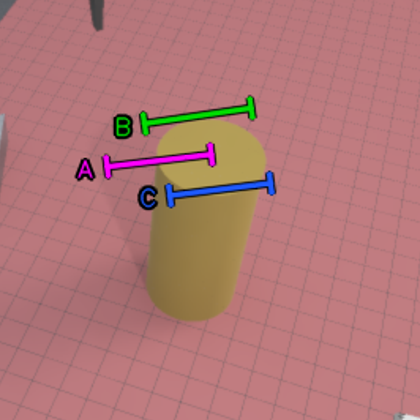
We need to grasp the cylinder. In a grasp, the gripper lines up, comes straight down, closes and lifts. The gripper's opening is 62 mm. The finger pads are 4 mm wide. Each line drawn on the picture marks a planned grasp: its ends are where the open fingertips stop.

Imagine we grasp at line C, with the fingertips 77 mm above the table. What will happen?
A finger hits the cylinder on the way in.
